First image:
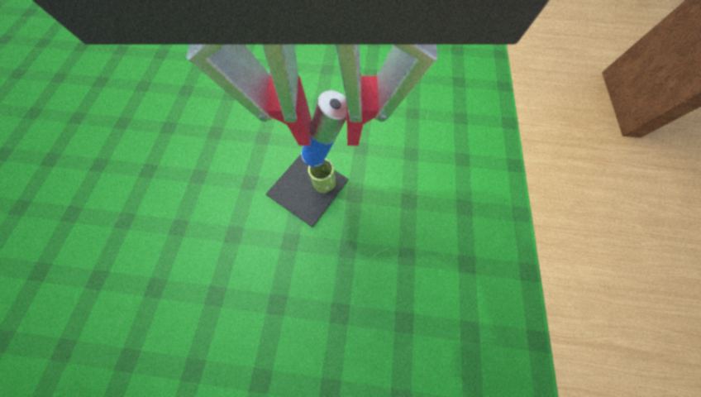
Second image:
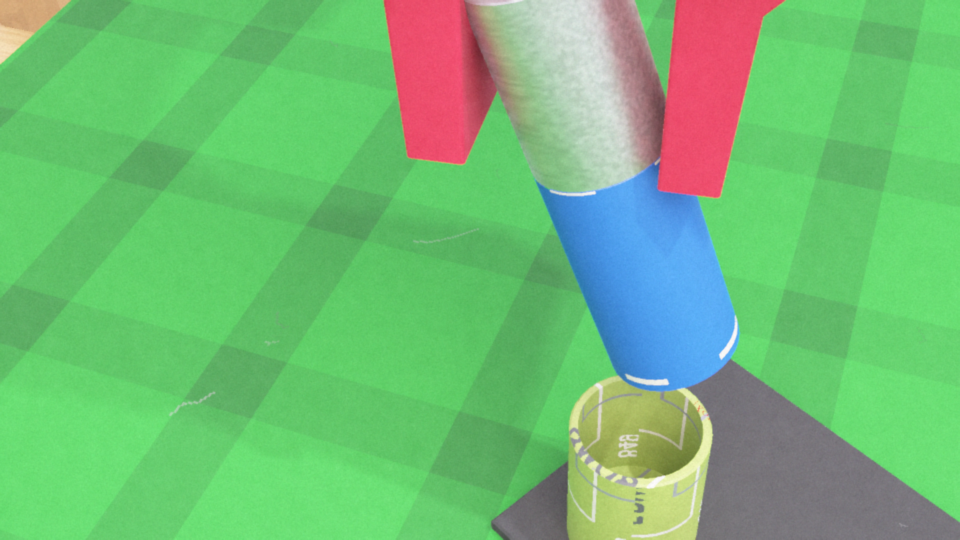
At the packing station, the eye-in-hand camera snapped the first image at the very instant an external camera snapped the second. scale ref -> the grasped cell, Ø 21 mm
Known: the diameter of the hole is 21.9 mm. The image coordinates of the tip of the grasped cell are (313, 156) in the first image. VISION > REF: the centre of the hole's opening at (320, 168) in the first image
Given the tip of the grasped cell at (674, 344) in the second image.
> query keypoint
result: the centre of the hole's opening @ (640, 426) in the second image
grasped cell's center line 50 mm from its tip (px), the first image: (327, 123)
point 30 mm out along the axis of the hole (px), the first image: (316, 152)
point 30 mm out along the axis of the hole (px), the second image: (651, 310)
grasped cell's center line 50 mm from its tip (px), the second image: (580, 87)
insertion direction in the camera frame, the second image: [0.04, 0.70, 0.71]
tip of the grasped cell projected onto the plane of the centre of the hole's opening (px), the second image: (664, 432)
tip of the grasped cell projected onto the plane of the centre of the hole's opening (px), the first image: (316, 168)

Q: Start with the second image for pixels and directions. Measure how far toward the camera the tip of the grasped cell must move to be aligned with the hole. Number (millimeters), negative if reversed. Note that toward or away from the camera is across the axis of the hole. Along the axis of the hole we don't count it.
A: -0.6

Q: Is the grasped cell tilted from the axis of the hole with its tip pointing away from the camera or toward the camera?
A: toward

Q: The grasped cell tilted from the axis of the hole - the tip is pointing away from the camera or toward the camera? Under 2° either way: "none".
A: toward

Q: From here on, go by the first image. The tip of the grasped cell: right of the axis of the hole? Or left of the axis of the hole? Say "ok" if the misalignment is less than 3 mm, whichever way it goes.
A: left
